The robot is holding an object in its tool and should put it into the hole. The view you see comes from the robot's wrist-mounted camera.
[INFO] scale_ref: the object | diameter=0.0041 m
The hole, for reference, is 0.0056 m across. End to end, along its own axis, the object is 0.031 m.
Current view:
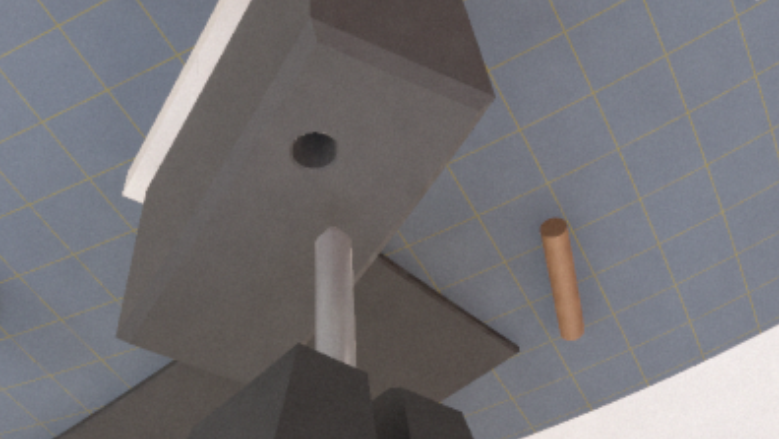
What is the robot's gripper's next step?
Move the object 1.8 mm left and 3.9 mm towards the camera. Then slide it straight in.
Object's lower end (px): (333, 229)
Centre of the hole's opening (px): (314, 152)
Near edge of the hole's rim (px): (313, 134)
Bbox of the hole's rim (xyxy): [291, 134, 337, 170]
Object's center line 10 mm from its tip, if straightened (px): (335, 290)
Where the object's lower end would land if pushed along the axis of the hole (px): (330, 176)
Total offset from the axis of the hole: 4.3 mm
